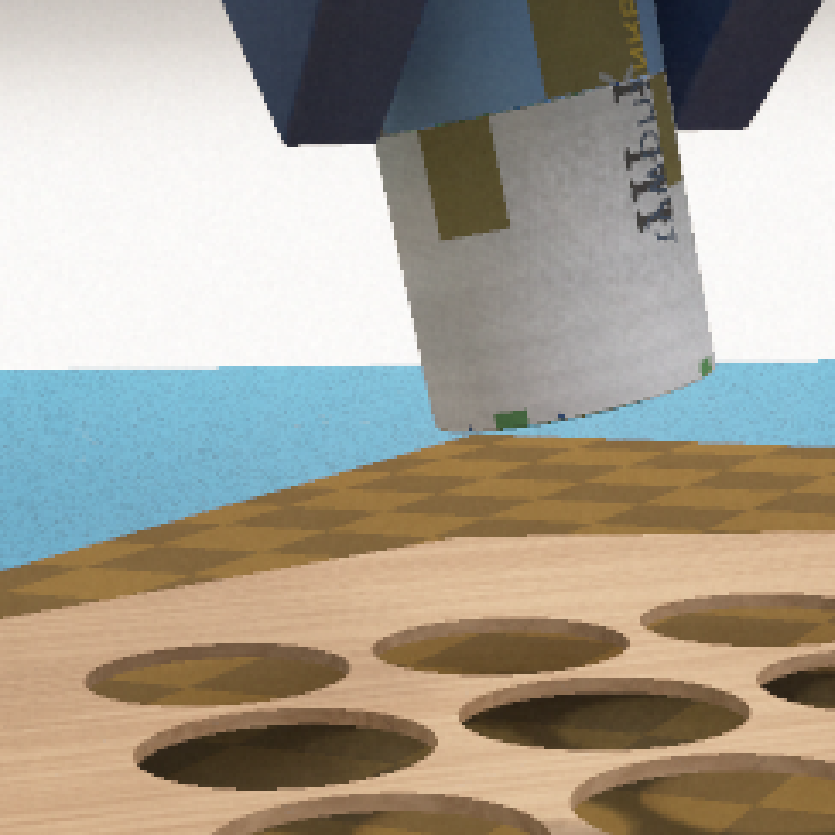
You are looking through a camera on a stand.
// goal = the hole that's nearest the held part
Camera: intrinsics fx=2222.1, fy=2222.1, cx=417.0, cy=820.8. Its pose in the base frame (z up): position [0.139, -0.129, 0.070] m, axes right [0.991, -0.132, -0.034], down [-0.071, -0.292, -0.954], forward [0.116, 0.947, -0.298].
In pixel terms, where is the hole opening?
(603, 711)
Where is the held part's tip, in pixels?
(574, 397)
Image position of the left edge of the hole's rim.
(457, 713)
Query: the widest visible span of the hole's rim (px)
293 px
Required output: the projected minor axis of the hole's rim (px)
74 px
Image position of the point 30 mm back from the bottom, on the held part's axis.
(508, 55)
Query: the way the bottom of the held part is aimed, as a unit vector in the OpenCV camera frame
[0.21, 0.92, 0.32]
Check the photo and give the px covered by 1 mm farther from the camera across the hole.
2.6
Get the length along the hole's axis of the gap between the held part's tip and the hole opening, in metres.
0.031 m
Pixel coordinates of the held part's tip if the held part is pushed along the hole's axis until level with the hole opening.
(578, 726)
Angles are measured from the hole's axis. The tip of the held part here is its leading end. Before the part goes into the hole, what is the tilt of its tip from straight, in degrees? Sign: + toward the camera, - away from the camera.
-2°
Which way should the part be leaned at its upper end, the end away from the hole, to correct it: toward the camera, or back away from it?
Back away from it
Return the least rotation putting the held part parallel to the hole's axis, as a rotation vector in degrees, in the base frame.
[0, 11, 0]
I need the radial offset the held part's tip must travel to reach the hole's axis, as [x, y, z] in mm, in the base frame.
[3.4, 4.8, 0.0]
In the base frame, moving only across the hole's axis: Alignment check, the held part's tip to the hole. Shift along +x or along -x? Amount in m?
+x, 0.003 m
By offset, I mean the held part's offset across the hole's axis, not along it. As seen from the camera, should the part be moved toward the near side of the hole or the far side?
far
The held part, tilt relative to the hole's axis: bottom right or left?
Right
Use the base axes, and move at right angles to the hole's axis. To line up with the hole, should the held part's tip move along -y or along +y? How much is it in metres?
+y, 0.005 m
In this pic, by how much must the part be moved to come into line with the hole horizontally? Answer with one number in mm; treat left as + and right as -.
-2 mm
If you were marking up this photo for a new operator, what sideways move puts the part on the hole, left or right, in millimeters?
Right, 2 mm
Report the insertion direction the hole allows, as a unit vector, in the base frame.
[0.00, 0.00, -1.00]
